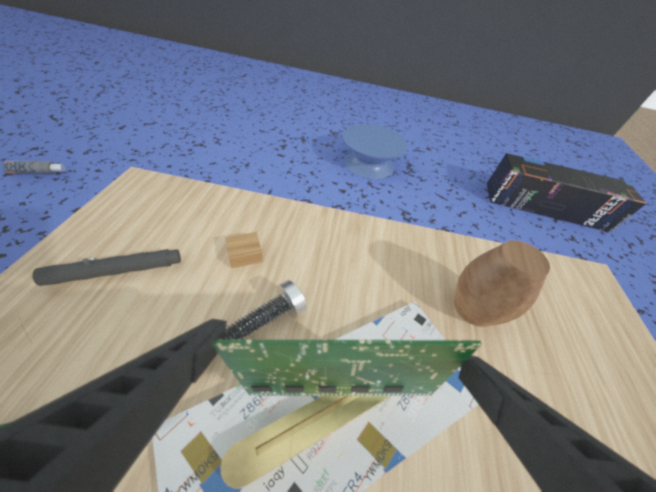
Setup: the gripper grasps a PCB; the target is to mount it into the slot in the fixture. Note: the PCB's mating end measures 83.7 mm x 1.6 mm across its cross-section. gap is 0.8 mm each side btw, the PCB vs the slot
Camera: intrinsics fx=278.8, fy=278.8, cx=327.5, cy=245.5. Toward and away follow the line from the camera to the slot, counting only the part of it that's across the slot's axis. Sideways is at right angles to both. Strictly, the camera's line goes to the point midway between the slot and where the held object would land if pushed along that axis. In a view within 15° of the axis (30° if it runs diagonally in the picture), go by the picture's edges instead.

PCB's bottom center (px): [340, 394]
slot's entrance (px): [344, 400]
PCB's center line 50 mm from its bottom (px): [345, 351]
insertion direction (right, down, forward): [-0.11, 0.66, 0.74]
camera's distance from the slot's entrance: 15.1 cm
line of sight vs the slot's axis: 15°
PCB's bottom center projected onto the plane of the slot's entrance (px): [338, 396]

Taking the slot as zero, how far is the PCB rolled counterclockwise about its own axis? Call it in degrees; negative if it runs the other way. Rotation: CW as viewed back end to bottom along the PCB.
-28

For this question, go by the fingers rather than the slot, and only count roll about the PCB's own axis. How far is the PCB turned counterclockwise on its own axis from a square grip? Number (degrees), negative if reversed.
6

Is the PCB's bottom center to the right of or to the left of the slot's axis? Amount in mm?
left, 3.0 mm

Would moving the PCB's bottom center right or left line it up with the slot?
right

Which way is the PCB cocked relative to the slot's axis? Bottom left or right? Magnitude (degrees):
right, 5°
